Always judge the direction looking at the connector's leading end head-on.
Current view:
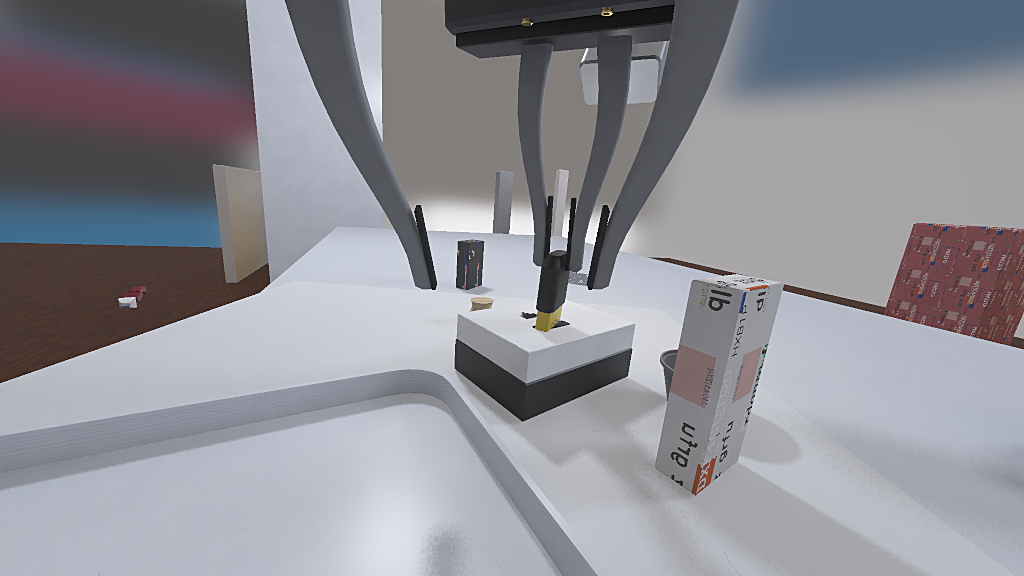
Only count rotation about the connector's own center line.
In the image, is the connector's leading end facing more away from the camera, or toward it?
Away
